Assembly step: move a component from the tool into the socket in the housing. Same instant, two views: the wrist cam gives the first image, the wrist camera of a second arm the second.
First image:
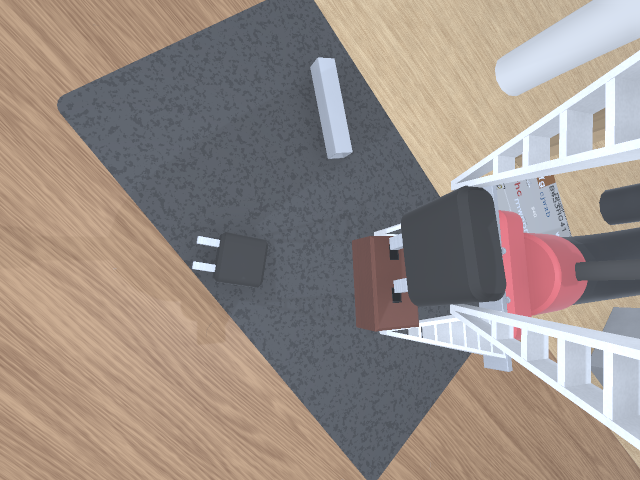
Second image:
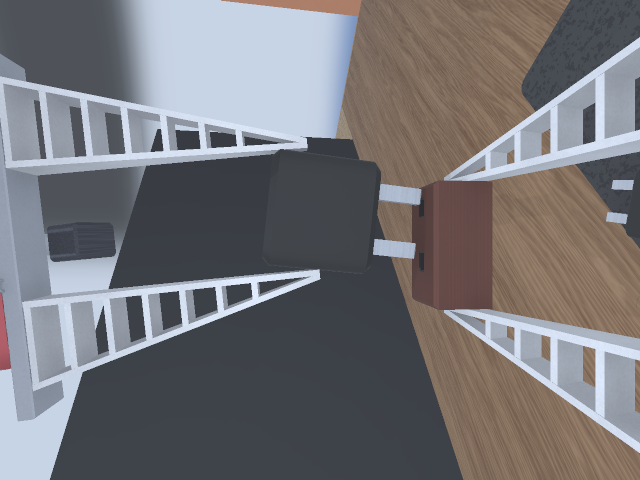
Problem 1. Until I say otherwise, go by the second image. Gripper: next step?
Tilt the component's back end 6 degrees toward the bottom of the picture, pivoting on its leading end. Shift the component 4.2 mm toward the bottom of the picture and 1.3 mm nearer to the camera. Then push it straight in.

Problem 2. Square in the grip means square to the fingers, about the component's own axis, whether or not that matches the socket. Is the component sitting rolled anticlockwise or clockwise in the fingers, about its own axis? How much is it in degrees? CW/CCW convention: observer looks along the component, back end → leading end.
0 degrees

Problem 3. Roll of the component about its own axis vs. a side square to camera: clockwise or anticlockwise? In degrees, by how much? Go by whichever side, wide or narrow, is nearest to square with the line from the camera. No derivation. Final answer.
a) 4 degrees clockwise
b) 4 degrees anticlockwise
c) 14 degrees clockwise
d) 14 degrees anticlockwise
b
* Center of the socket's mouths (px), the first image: (395, 273)
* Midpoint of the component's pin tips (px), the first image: (394, 265)
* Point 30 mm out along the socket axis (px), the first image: (432, 271)
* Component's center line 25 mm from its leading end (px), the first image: (425, 257)
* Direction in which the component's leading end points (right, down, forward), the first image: [-0.39, 0.20, 0.90]
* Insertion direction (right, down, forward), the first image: [-0.36, 0.10, 0.93]
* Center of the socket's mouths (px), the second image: (421, 234)
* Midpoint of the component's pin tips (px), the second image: (416, 224)
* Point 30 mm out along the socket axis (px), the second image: (348, 234)
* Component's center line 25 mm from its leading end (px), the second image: (357, 217)
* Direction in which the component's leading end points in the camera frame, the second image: [0.98, 0.10, 0.15]
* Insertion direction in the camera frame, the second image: [0.99, 0.00, 0.11]
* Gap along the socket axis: 1.6 mm
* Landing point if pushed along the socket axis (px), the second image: (420, 224)
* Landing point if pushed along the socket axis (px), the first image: (392, 265)

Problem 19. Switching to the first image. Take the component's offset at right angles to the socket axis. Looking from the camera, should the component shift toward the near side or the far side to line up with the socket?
Far side
